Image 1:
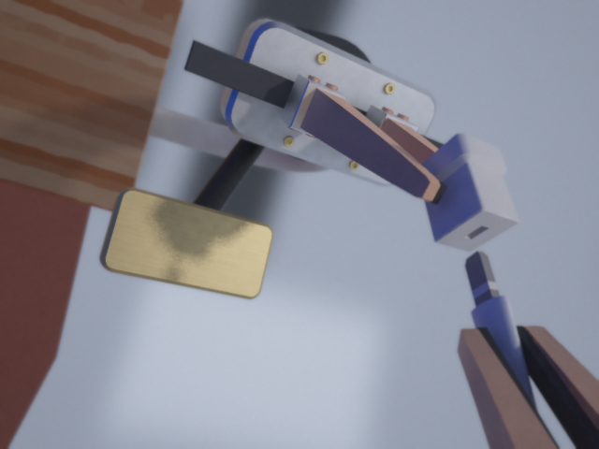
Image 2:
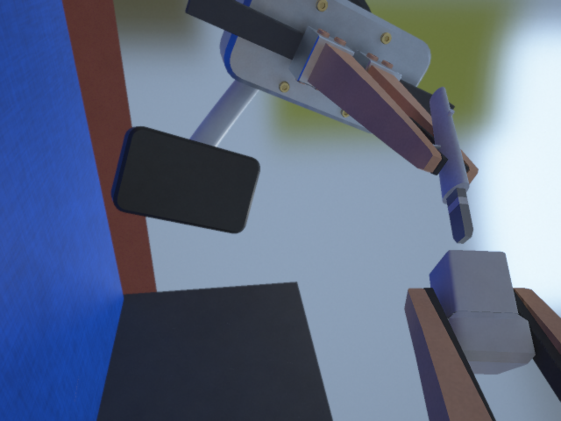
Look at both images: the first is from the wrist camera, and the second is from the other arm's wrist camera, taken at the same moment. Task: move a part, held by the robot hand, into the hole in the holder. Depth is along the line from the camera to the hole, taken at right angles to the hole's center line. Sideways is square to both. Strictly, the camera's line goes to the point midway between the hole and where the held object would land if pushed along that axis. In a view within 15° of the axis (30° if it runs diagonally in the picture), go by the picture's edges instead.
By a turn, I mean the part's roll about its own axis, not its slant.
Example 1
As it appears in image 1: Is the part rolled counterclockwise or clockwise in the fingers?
Clockwise
